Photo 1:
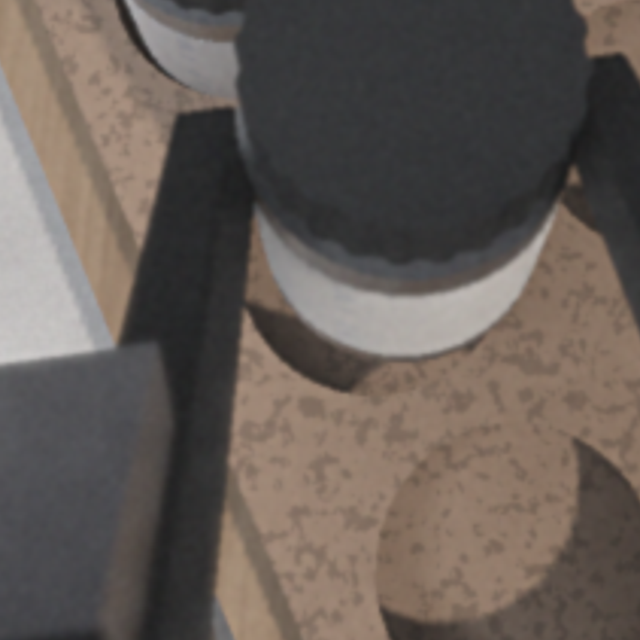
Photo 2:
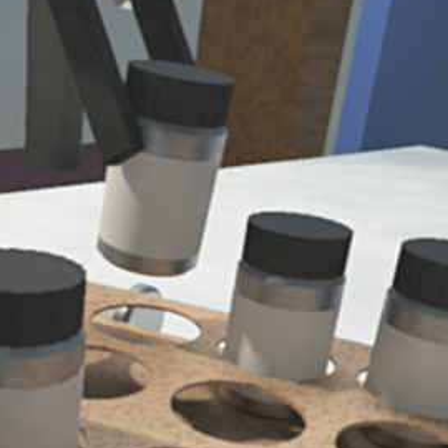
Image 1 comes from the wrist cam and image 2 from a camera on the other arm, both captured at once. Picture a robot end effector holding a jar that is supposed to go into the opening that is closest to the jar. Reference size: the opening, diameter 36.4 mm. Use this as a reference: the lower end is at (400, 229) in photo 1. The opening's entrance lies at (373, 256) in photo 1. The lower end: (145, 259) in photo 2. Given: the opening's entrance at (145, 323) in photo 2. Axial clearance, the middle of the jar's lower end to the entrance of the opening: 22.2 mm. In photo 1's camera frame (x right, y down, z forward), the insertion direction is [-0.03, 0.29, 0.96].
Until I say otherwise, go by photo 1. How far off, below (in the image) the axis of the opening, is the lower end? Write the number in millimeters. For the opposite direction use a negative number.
+0.1
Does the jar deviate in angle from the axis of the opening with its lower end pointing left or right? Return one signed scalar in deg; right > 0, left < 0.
+1
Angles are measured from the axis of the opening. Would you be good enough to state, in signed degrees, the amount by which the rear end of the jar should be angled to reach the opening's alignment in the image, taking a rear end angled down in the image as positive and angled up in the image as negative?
+6°
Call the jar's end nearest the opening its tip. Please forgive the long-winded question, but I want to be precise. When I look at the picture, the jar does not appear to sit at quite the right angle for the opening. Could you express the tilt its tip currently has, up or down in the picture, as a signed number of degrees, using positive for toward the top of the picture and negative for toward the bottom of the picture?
-6°
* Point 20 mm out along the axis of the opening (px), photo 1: (375, 231)
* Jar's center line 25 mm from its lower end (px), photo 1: (405, 167)
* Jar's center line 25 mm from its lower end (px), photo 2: (160, 182)
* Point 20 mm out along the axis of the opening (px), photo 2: (152, 265)
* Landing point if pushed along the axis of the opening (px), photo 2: (138, 324)
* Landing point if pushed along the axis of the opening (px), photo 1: (395, 256)
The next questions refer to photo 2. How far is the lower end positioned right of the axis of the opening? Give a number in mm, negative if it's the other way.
-2.1
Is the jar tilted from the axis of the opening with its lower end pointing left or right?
Left
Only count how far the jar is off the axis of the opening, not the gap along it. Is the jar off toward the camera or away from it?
toward
